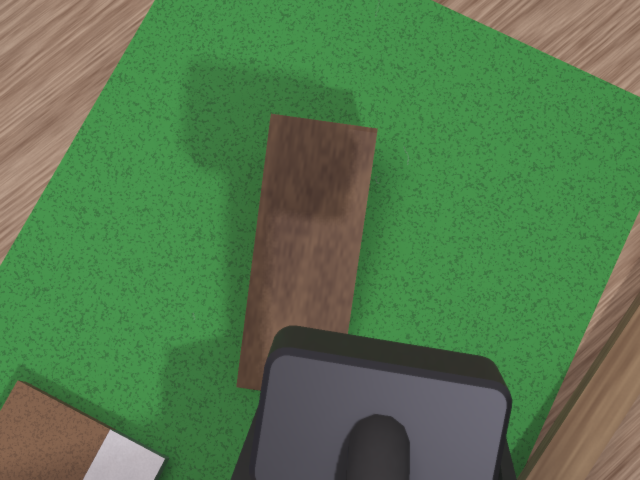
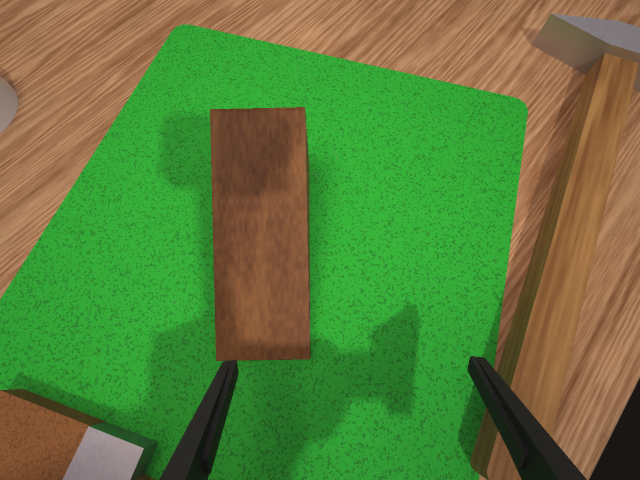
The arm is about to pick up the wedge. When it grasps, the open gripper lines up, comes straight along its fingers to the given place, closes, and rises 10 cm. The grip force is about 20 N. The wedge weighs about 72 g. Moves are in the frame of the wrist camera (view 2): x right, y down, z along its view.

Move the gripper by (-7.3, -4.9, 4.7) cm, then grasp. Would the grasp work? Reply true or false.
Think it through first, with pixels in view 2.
Open fingertips: (114, 234) and (281, 231)
Their height above the table: 1.4 cm
Way in: a finger hits the wedge at (279, 248).
Answer: false

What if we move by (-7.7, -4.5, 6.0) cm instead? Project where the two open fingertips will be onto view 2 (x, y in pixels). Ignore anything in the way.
(121, 242) and (276, 239)

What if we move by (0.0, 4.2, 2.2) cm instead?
(249, 446) and (446, 443)

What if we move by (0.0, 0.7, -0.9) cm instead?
(232, 395) and (478, 391)

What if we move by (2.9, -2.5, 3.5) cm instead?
(316, 285) and (497, 282)
